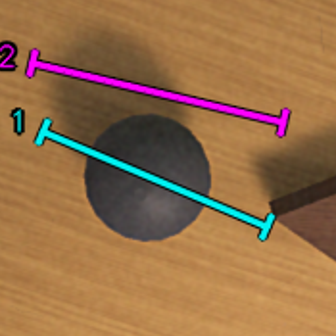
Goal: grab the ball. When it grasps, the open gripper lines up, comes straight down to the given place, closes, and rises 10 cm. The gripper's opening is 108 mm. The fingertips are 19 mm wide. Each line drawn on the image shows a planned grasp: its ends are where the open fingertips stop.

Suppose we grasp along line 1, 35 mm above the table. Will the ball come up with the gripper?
Yes
